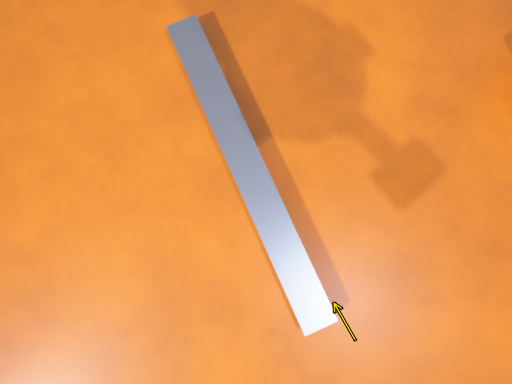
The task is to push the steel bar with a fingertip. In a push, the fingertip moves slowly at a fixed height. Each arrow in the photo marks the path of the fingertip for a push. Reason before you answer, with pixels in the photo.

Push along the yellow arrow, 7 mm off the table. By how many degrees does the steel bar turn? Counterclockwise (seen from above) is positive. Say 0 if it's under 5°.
Center of mass: [247, 166]
Path: [355, 339] to [334, 303]
Looking along the push, its line passes 5 mm right of the center of mass.
The fingertip meets that side 60° from head-on, so it slides along it, and the force ends up near the center of mass.
Answer: 0
